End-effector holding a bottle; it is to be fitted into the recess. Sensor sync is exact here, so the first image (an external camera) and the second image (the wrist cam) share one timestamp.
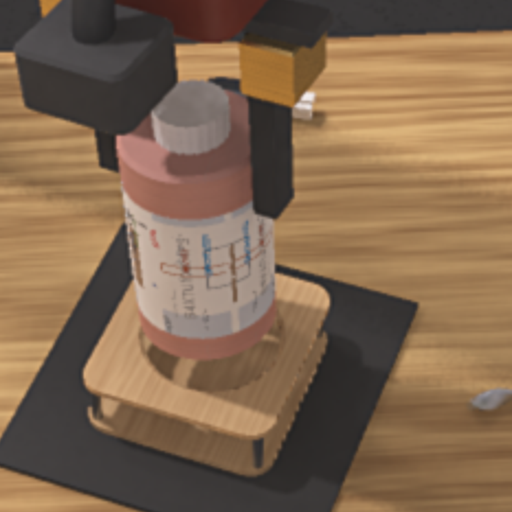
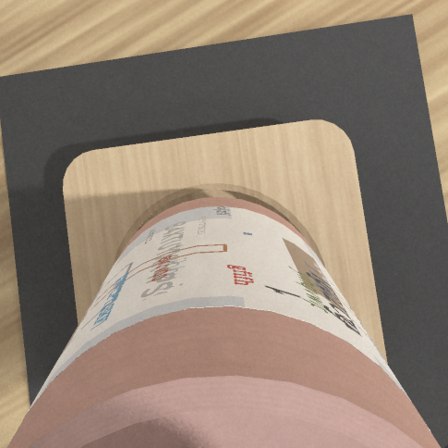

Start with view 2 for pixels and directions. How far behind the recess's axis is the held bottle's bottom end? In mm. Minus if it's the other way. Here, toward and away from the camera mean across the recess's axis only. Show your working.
View 2: leading end at (218, 306), recess at (217, 295)
View 1: leading end at (207, 314), recess at (212, 334)
Let g be the gap along the axis, d the offset away from view 2's camera, and s the offset to the right in view 2
s ≈ 0.9 mm
In view 2 it looks 2.6 mm out along the axis: 0.29 g + 0.96 d - 0.01 s = 2.6
In view 1 it looks 8.3 mm out along the axis: 0.65 g + 0.54 d + 0.54 s = 8.3
Solving: g = 13.0 mm, d = -1.2 mm
Answer: -1.2

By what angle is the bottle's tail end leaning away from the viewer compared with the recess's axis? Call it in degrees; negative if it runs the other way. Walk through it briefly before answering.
If it were straight, the bottle would be seen about 18° from end-on
It's seen about 21° from end-on
Its tail end leans 21 - 18 = 3° away from the viewer, so its leading end points toward the viewer
Answer: 3

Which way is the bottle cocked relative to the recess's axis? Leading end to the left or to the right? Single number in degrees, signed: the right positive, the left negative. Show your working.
Leading end at (218, 306)
50 mm back along its center line: (220, 420)
If it were straight, that would be at (195, 400)
The difference has a component of 29.3 px to the right
At about 5.96 px/mm, that's 29.3 / 5.96 = 4.9 mm
Its tail end leans asin(4.9 / 50) = 6° that way, so its leading end points to the left
Answer: -6

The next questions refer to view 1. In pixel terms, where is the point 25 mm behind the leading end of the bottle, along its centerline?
(204, 269)

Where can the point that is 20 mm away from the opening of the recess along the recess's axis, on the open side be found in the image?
(211, 303)

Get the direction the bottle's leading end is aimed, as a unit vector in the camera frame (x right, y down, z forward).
[0.07, 0.60, 0.80]

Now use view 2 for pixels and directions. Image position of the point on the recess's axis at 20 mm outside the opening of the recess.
(211, 319)

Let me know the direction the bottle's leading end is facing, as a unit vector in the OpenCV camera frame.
[0.01, 0.01, 1.00]

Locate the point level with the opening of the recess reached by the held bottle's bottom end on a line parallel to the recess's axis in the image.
(221, 292)

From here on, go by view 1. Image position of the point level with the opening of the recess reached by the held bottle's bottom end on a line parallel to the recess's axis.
(208, 335)
